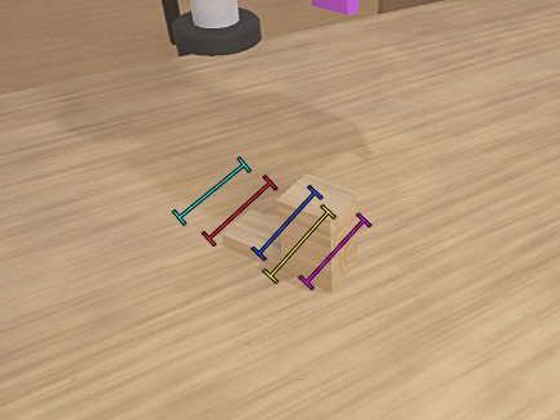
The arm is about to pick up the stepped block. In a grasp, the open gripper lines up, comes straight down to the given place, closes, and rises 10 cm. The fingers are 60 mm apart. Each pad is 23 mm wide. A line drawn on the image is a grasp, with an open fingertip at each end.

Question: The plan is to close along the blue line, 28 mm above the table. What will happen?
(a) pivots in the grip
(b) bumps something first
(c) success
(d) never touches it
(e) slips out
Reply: c
